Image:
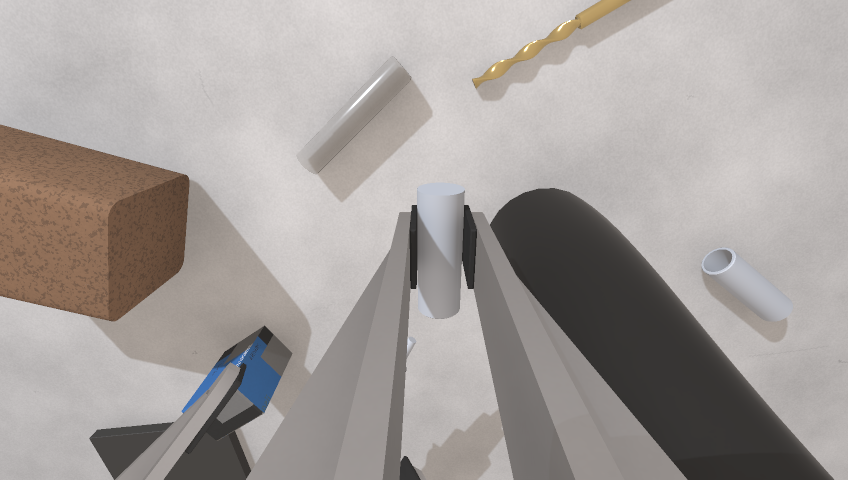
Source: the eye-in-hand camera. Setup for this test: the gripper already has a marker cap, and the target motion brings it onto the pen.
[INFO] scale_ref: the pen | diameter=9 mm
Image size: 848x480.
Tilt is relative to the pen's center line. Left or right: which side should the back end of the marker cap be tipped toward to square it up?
Right

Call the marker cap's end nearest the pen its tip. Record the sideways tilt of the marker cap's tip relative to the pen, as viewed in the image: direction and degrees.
Right, 28°

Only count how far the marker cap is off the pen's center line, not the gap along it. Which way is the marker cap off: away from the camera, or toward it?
toward

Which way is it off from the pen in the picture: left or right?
Right

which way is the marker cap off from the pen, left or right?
right

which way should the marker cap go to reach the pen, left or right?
left

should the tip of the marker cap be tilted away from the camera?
no

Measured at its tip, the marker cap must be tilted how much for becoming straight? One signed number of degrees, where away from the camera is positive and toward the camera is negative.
-12°
